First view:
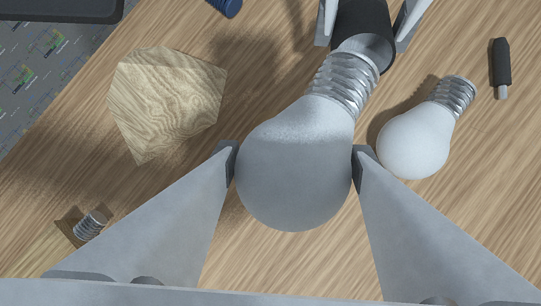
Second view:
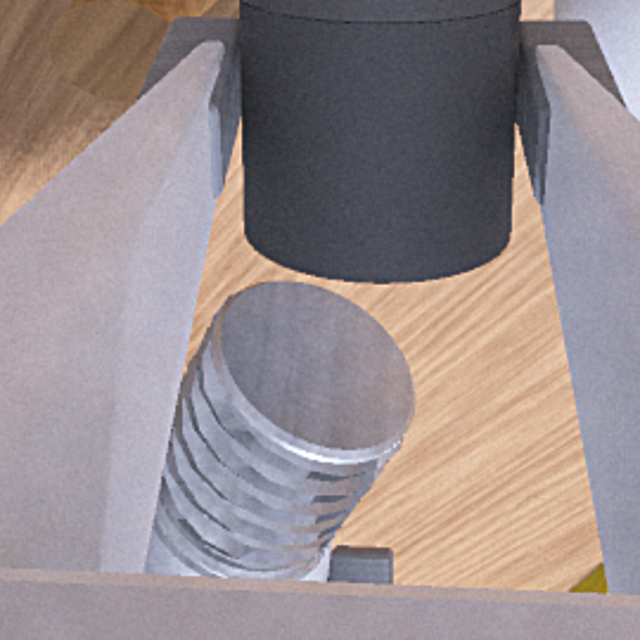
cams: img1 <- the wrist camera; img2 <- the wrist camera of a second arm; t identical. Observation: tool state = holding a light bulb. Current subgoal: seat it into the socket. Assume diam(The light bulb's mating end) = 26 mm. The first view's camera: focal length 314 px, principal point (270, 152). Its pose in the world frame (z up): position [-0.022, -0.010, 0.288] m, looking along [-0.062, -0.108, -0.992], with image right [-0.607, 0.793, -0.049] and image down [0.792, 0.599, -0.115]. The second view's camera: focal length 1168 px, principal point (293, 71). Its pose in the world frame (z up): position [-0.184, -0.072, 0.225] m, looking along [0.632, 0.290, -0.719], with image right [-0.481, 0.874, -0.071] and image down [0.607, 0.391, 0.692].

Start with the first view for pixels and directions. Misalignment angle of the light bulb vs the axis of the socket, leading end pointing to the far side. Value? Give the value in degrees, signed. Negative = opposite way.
-10

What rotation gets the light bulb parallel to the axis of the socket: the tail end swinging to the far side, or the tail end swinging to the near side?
near side

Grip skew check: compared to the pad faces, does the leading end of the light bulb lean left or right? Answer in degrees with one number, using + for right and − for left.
27

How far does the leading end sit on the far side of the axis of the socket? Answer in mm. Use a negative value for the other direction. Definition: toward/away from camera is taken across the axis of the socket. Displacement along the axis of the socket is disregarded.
-7

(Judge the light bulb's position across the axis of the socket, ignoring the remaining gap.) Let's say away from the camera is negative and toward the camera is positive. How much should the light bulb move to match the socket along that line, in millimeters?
-7 mm

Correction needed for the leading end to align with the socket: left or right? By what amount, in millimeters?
5 mm right

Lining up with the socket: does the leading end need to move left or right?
right

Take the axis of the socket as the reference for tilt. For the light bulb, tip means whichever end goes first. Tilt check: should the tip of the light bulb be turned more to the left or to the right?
left

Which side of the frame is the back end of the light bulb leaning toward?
Left
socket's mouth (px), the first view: (362, 58)
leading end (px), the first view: (352, 68)
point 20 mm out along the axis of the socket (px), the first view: (365, 86)
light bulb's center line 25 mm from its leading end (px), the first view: (326, 112)
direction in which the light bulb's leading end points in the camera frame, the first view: [0.50, -0.83, 0.25]
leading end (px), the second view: (318, 360)
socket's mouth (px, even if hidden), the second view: (376, 225)
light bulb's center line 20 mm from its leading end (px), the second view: (255, 463)
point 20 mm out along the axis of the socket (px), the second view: (374, 383)
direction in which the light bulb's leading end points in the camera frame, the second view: [0.38, -0.76, -0.52]
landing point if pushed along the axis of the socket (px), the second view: (318, 242)
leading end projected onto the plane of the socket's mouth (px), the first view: (351, 47)
